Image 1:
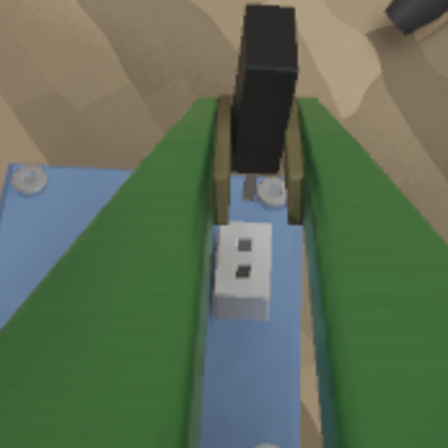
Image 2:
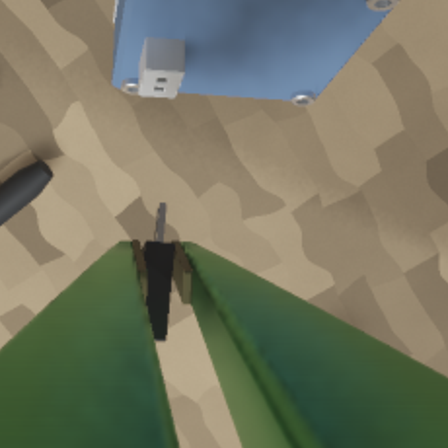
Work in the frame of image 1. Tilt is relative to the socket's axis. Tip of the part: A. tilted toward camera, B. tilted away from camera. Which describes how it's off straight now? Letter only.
A

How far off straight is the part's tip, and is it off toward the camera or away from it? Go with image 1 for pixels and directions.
4°, toward the camera

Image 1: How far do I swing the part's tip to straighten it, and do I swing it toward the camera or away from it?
4°, away from the camera

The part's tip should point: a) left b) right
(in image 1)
b

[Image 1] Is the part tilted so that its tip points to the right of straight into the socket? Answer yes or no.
no

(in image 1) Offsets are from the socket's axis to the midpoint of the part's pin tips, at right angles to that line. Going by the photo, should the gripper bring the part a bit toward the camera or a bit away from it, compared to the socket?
A bit away from the camera, 5.4 mm.

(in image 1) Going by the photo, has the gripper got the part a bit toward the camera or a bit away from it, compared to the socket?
A bit toward the camera, 5.4 mm.

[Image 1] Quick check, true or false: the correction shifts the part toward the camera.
False
